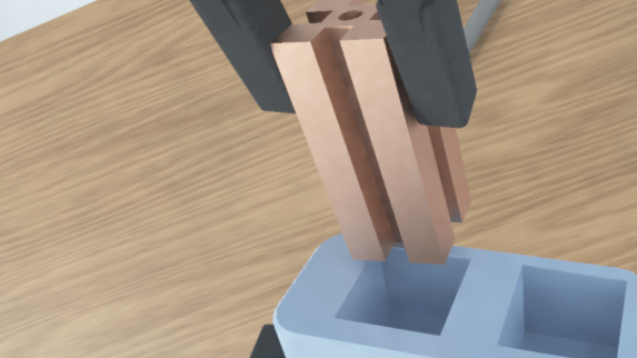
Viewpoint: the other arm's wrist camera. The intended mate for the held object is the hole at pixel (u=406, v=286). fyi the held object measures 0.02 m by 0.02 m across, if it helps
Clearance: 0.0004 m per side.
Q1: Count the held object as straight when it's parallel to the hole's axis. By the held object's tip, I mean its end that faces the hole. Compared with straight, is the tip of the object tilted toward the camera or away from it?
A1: The tip is tilted 2° toward the camera.

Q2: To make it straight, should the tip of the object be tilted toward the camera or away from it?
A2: The tip should be tilted 2° away from the camera.

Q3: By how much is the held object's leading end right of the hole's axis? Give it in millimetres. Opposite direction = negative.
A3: 3.5

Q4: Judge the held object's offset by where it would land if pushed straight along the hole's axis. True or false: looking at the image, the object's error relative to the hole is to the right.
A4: True

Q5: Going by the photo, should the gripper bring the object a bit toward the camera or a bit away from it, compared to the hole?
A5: A bit toward the camera, 14.0 mm.

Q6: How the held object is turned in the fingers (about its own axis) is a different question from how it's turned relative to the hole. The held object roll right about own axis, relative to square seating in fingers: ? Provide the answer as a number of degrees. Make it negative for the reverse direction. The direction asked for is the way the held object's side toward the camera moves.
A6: 0

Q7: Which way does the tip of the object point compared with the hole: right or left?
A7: Right

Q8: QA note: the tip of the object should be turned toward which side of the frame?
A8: Left

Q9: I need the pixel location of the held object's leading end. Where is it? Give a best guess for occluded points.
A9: (414, 228)

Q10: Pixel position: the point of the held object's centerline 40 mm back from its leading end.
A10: (362, 55)

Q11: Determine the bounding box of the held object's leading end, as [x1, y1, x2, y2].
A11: [352, 198, 471, 264]

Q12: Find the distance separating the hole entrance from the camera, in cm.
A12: 13.1 cm

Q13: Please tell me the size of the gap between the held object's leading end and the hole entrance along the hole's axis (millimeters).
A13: 2.3 mm

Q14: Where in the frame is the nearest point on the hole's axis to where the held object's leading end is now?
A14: (404, 277)

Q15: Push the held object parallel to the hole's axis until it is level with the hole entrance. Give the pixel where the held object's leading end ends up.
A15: (415, 237)

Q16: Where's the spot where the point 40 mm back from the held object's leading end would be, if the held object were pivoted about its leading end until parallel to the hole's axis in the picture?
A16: (385, 54)

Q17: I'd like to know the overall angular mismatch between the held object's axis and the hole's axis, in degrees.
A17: 6 deg
